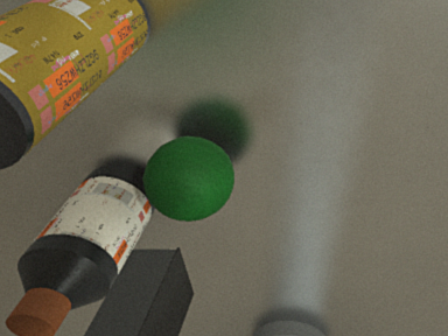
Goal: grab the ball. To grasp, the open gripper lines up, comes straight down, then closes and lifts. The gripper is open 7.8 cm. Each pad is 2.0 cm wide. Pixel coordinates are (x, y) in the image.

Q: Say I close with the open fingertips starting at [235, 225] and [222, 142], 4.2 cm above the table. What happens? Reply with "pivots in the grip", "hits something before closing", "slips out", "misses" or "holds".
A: slips out
